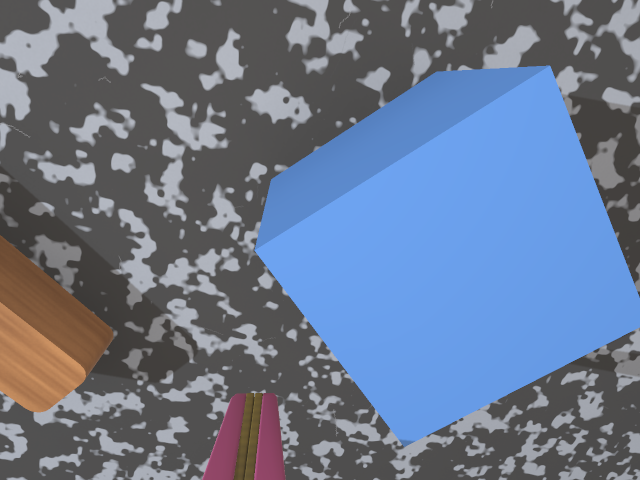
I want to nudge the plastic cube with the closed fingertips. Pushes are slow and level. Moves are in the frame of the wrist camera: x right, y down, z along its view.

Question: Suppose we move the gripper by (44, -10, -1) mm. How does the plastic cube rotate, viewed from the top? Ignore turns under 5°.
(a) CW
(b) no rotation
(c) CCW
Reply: c

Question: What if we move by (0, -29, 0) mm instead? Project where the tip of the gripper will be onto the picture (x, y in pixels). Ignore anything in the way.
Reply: (255, 282)

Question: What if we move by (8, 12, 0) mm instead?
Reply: (288, 447)

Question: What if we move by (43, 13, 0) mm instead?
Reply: (425, 448)

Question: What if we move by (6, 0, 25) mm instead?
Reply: (287, 368)

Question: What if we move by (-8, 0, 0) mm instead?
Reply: (224, 398)
